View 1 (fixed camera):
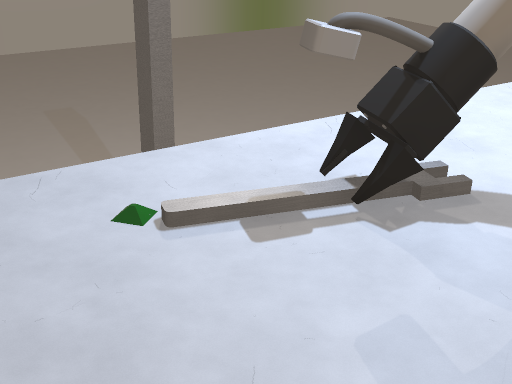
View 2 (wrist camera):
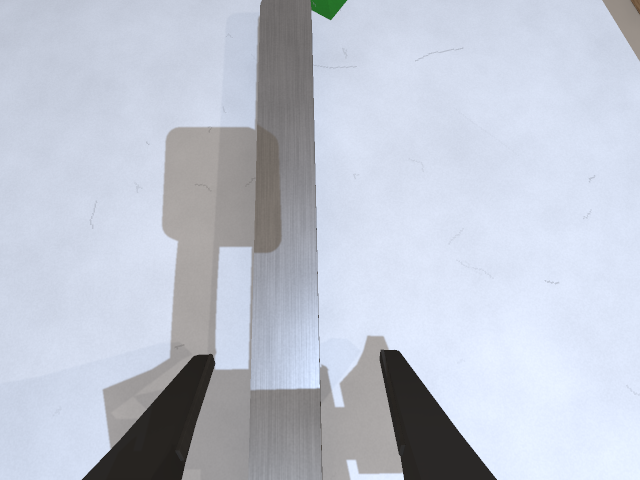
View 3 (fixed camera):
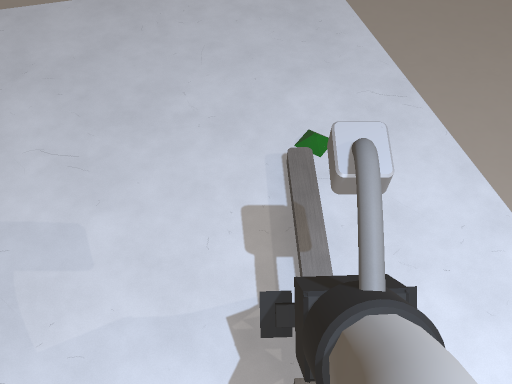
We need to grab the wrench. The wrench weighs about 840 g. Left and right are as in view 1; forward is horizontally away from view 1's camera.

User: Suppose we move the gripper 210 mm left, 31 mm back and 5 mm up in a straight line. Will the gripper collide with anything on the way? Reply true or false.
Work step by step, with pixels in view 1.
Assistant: Path of the gripper's tip: [337, 187] to [97, 191]
Height above the table: 10 mm to 15 mm
After 75 mm, a finger hits the wrench at [273, 198].
Answer: true
